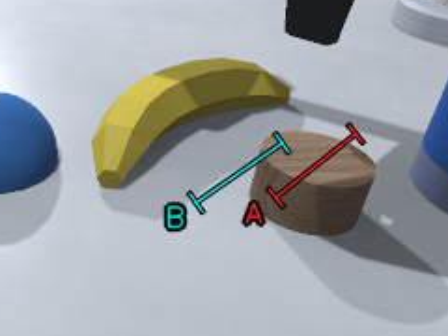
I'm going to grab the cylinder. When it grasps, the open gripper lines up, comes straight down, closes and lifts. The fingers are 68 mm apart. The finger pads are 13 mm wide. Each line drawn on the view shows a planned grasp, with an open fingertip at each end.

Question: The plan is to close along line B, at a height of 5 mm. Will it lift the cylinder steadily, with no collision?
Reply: No.
